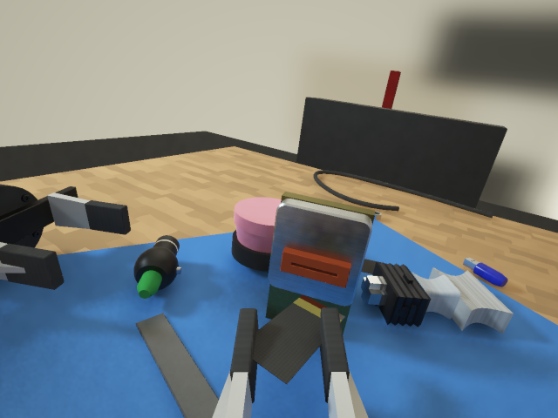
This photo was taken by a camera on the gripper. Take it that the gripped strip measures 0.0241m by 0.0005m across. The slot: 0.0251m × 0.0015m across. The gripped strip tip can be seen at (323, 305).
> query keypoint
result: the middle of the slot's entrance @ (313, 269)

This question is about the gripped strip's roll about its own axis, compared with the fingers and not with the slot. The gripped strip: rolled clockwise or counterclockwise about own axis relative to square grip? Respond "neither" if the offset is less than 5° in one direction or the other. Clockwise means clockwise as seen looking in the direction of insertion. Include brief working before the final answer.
Across its leading end, its midline runs from (304, 295) to (344, 316)
Square in the fingers, that would run from (303, 299) to (344, 312)
So it's rolled about 12° clockwise
Answer: Clockwise
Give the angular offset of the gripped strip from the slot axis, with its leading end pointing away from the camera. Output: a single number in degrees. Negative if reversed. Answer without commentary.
4
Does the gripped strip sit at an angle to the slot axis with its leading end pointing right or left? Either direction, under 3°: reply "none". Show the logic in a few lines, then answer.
Leading end at (323, 305)
50 mm back along its center line: (262, 363)
If it were straight, that would be at (302, 392)
The difference has a component of 47.3 px left
At about 2.78 px/mm, that's 47.3 / 2.78 = 17.0 mm
Its tail end leans asin(17.0 / 50) = 20° that way, so its leading end points right
Answer: Right
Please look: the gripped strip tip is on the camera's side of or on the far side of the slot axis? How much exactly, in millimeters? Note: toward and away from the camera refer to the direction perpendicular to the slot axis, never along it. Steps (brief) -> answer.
Leading end at (323, 305), slot at (313, 269)
Gap along the axis ≈ 12.0 mm
Pushed straight in, it lands at (326, 291)
Its miss has a component of 17.1 px away from the camera
Scale that way ≈ 1.56 px/mm
Offset = 17.1 / 1.56 = 11.0 mm
Answer: 11.0 mm to the far side
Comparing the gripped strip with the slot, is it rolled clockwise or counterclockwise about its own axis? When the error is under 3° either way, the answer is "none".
none
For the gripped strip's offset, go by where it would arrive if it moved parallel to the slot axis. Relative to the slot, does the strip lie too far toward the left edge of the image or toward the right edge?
It lies too far toward the right edge.
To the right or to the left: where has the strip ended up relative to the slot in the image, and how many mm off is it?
To the right, 9.6 mm
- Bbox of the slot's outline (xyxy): [291, 262, 337, 277]
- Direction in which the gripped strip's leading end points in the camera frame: [0.56, -0.18, 0.81]
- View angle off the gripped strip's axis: 38°
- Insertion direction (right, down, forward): [0.27, -0.35, 0.90]
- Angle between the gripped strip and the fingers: 38°
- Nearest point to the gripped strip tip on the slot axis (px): (309, 282)
